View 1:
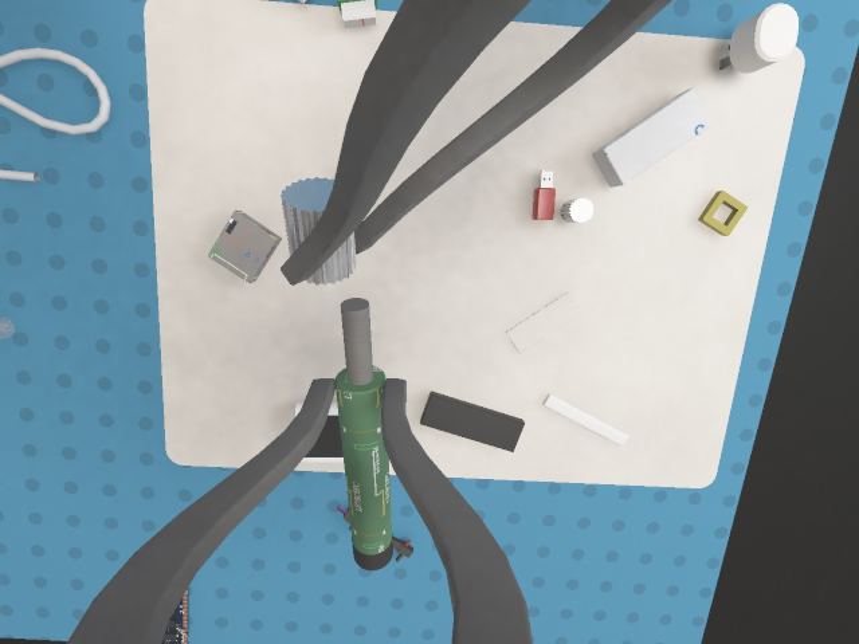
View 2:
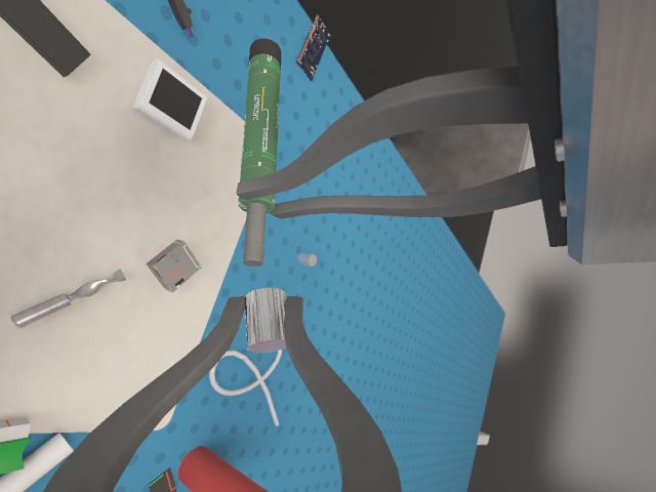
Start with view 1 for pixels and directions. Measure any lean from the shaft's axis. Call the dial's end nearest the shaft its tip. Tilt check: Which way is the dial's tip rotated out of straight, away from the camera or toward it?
The tip is rotated 13° away from the camera.
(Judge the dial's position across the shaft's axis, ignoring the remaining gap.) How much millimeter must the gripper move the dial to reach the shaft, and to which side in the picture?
7.2 mm to the right
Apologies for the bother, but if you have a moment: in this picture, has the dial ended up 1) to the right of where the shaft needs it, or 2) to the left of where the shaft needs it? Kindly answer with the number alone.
2
